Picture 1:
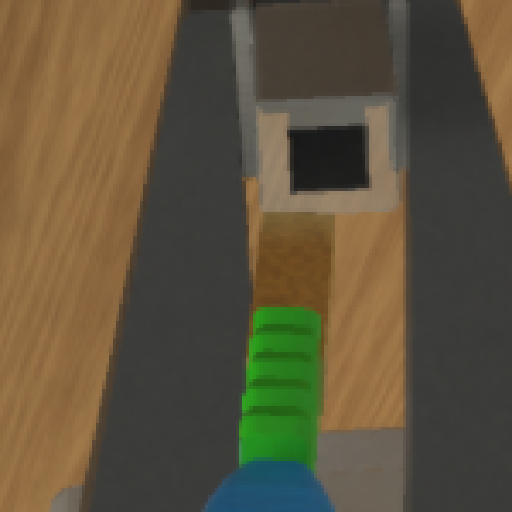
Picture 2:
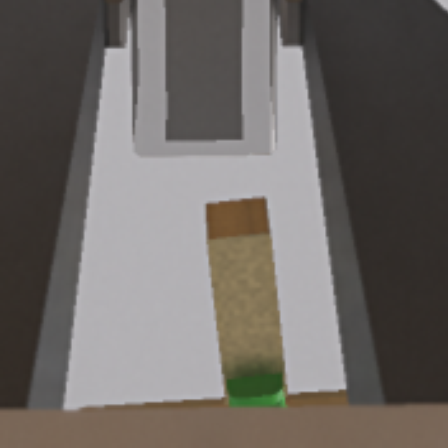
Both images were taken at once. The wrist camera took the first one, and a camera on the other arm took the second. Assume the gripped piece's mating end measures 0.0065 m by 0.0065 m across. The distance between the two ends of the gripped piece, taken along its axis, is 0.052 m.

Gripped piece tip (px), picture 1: [299, 238]
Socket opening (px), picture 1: [328, 159]
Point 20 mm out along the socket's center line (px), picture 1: [339, 294]
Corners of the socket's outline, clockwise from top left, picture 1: [288, 130], [366, 125], [368, 188], [292, 192]
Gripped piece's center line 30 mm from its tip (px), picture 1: [276, 480]
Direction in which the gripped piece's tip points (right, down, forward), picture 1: [0.09, -0.68, 0.73]
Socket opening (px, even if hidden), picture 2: [204, 119]
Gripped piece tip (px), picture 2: [236, 217]
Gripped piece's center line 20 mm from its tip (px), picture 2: [255, 383]
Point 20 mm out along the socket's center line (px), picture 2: [205, 289]
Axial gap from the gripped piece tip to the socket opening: 11 mm
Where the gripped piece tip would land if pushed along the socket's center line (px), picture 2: [237, 122]
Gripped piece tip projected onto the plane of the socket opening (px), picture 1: [295, 166]

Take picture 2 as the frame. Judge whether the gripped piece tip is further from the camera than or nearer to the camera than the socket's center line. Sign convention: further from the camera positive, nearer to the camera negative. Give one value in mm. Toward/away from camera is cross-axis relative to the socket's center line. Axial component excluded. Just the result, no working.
-1

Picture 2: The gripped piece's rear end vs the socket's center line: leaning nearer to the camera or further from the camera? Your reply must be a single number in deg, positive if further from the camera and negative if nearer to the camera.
-1
